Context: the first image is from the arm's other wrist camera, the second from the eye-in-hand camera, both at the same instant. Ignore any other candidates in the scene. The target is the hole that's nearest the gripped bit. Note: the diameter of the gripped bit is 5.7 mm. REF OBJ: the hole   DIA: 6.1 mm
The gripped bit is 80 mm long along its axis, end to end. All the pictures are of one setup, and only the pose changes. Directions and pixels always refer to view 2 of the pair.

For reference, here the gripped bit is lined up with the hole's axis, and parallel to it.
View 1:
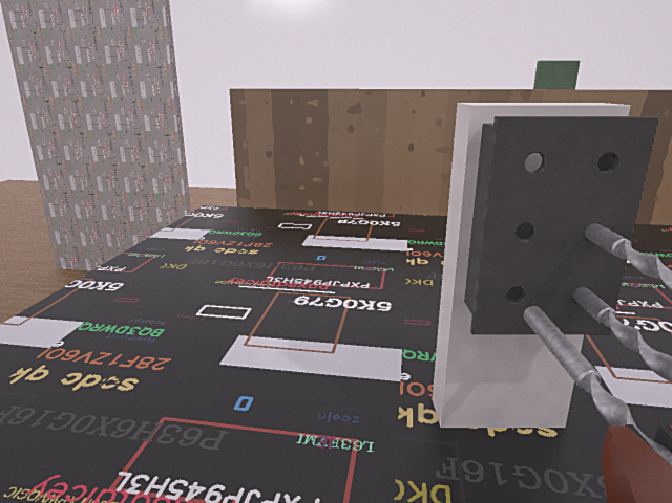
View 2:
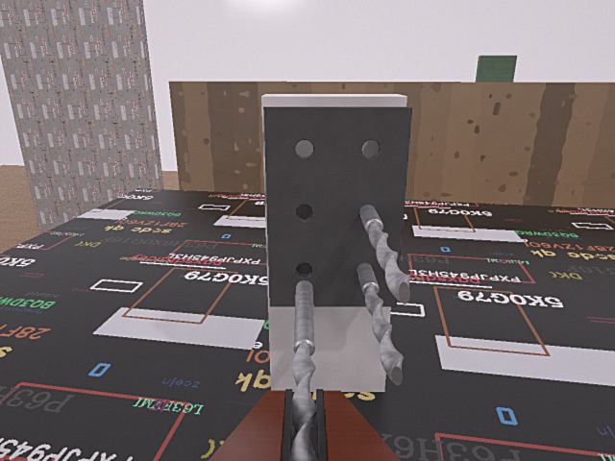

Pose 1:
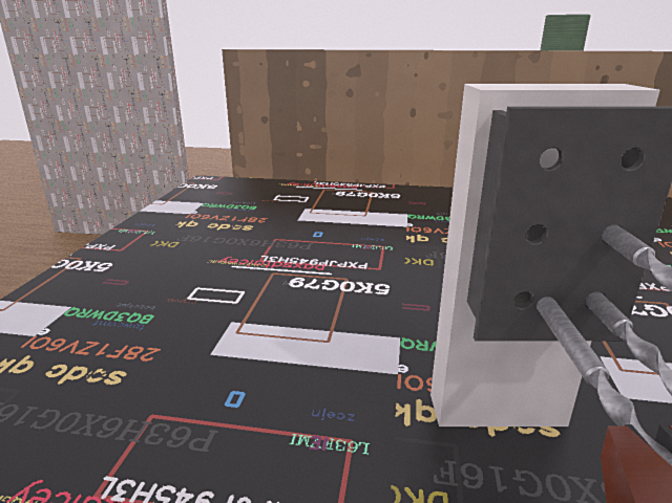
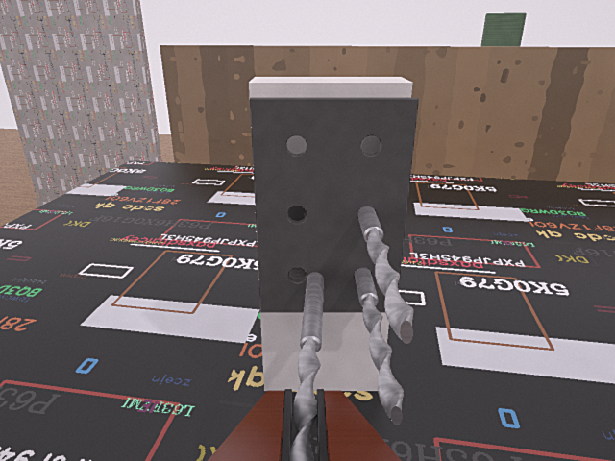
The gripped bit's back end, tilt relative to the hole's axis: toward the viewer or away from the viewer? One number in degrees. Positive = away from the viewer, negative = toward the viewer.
-1

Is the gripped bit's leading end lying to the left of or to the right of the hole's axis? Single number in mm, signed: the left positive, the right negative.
-6.1

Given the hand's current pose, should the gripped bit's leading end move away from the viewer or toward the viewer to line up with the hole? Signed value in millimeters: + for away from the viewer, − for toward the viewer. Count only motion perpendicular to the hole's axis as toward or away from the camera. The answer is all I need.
-0.3
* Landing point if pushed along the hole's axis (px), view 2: (315, 276)
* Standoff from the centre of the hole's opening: 1.8 mm
